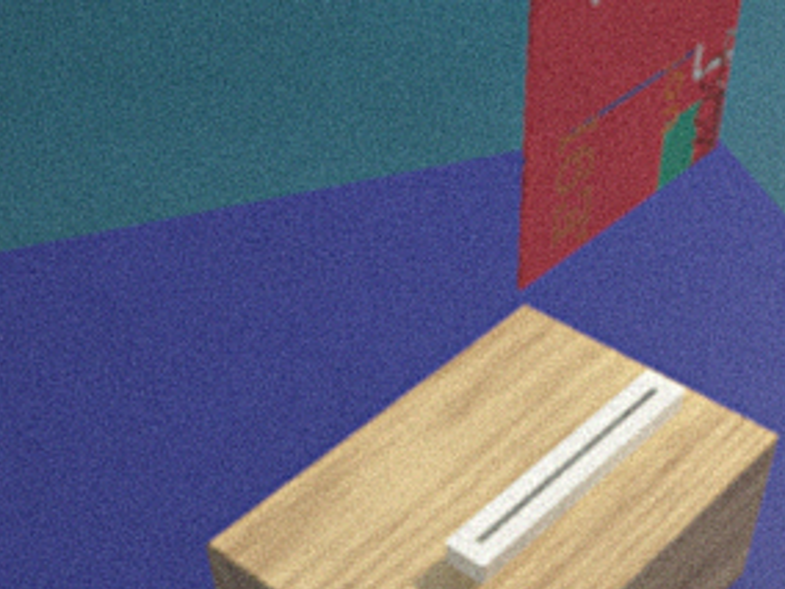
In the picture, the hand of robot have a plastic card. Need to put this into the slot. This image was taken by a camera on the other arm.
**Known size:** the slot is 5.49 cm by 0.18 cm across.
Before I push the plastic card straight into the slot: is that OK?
Not yet. Shift the plastic card 0.44 cm to the left and 1.27 cm nearer to the camera. Then push it straight in.
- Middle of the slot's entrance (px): (571, 461)
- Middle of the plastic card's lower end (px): (621, 215)
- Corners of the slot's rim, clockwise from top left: (475, 538), (650, 387), (658, 391), (483, 543)
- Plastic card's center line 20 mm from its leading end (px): (635, 100)
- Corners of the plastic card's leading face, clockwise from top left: (522, 285), (707, 150), (711, 152), (526, 287)
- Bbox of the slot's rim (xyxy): [475, 387, 658, 543]
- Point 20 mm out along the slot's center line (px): (579, 378)
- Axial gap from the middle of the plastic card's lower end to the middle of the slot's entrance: 4.45 cm
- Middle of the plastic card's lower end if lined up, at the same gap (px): (590, 258)
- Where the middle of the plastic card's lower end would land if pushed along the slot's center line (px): (598, 418)
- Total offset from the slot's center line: 1.34 cm
